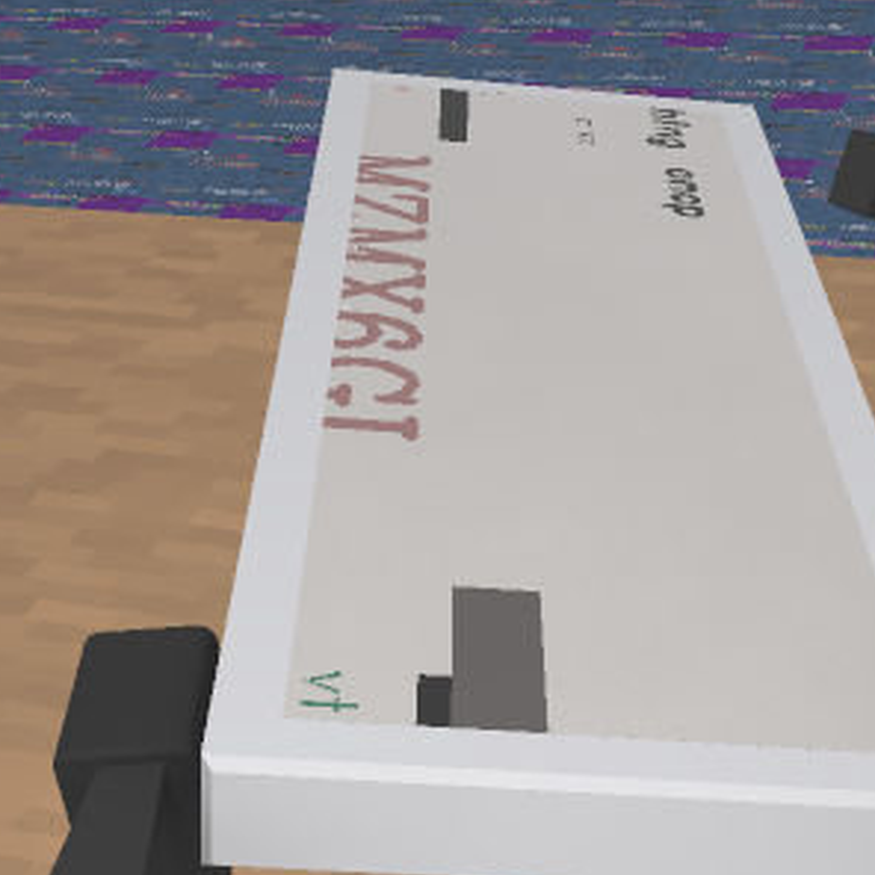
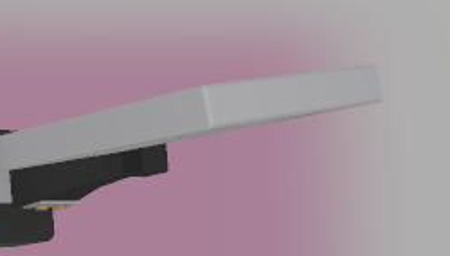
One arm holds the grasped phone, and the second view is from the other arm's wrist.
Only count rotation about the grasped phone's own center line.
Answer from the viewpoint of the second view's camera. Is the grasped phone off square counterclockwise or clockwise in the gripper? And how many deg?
counterclockwise, 10°
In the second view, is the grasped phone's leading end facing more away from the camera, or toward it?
toward
